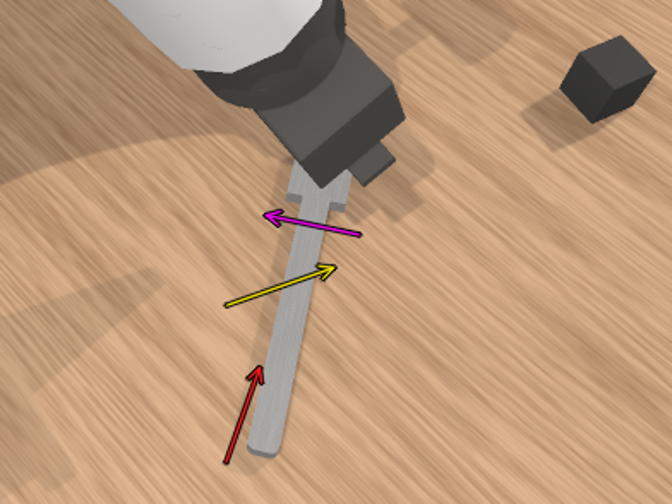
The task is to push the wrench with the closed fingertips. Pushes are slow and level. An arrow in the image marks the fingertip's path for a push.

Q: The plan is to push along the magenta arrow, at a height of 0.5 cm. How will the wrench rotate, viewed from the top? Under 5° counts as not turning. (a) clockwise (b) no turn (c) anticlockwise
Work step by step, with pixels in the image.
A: The push goes from [359, 234] to [266, 215].
In the image, it goes mostly left.
The center of mass is at [299, 275].
The push's line passes above the center of mass.
Pushing left, above the center of mass, turns it counterclockwise.
Answer: c
